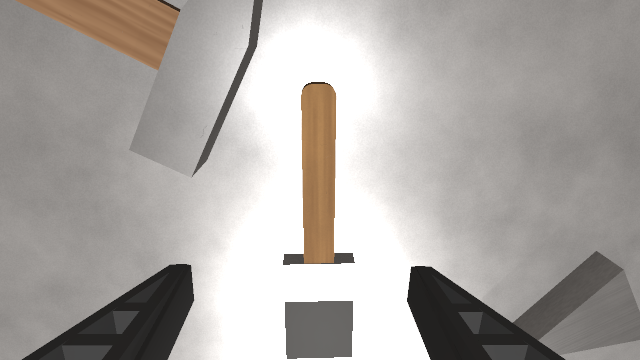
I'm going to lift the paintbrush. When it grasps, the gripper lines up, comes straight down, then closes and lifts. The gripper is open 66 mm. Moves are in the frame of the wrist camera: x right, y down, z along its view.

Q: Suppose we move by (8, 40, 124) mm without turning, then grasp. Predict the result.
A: It's held firmly, and lifts cleanly.
